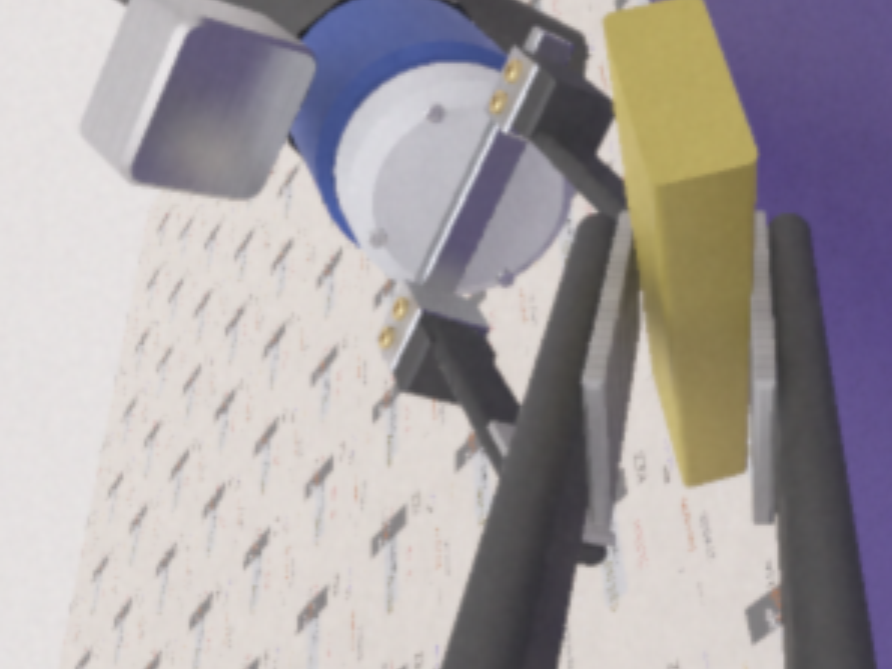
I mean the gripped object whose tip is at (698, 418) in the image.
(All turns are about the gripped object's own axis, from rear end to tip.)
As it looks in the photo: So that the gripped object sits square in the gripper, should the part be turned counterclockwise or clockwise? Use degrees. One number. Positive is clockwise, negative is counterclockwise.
16
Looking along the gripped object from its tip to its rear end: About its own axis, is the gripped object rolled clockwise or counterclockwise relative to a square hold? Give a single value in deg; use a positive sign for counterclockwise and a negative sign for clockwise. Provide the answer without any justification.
-16
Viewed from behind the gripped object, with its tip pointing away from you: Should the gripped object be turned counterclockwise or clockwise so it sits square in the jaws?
Clockwise
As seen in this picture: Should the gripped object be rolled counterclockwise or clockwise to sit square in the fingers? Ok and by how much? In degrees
16° clockwise
